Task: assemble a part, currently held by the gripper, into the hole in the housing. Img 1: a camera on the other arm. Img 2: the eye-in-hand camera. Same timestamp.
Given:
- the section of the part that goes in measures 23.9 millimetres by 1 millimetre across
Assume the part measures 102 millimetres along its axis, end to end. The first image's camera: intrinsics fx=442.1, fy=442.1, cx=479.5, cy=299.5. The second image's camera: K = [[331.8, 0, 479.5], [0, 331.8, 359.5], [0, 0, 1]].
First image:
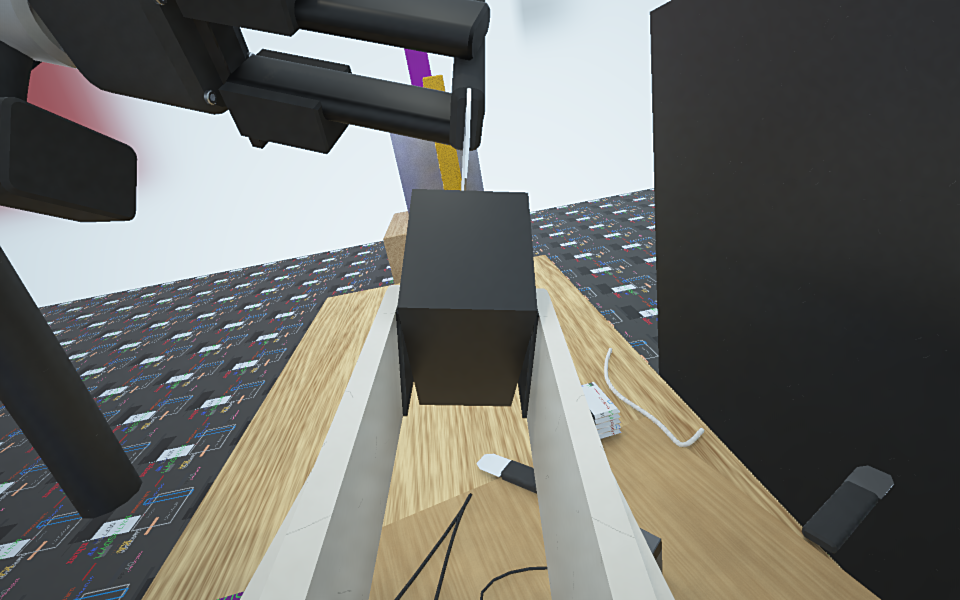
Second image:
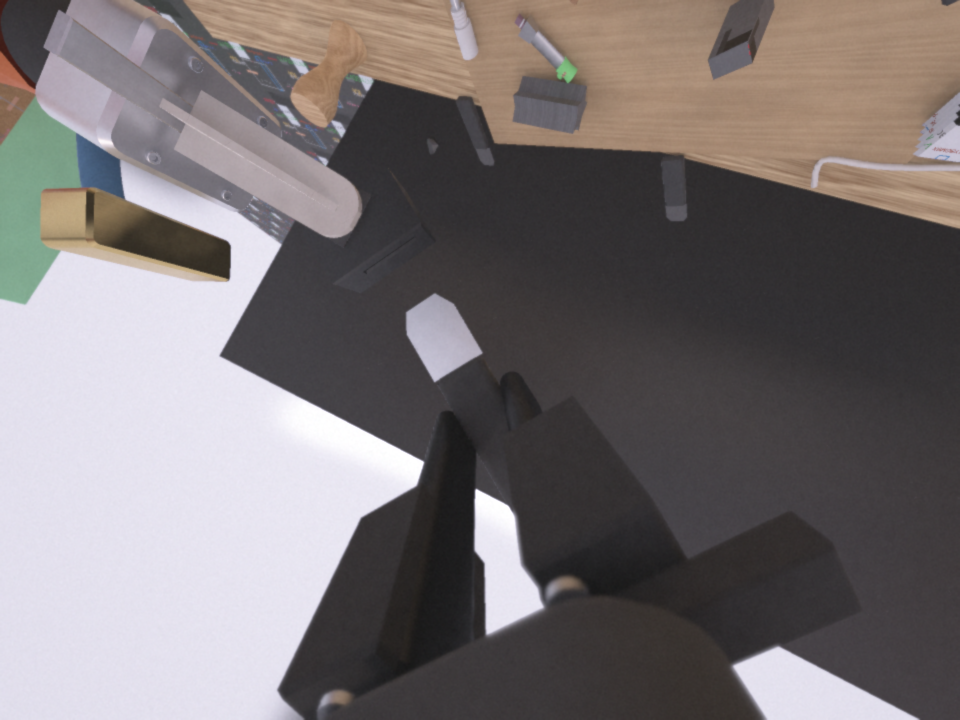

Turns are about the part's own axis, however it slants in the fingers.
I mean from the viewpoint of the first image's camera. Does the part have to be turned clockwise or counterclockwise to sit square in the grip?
Counterclockwise
